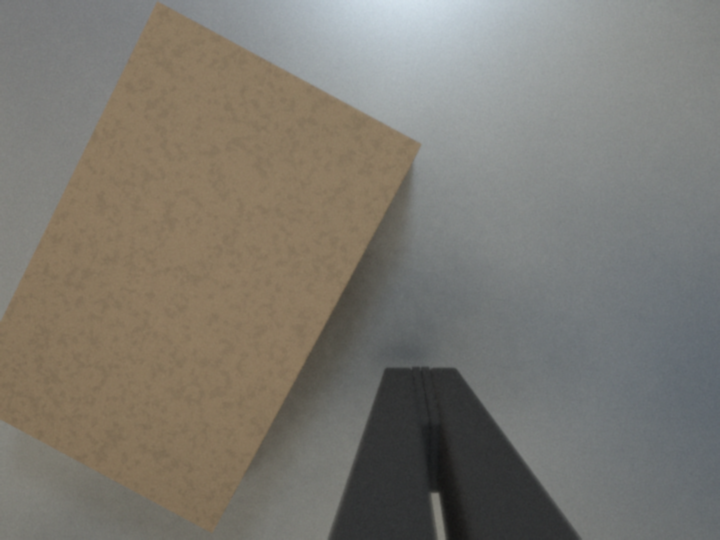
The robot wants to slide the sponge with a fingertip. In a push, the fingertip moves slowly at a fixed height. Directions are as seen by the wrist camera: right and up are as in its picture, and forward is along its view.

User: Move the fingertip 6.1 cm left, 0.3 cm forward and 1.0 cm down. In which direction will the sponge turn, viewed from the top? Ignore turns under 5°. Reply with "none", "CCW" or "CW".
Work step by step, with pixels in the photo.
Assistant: The push goes from (420, 396) to (177, 435).
In the photo, it goes mostly left.
The center of mass is at (204, 270). Projected to the push's height, it's at (192, 273).
The push's line passes below the center of mass.
Pushing left, below the center of mass, turns it clockwise.
Answer: CW
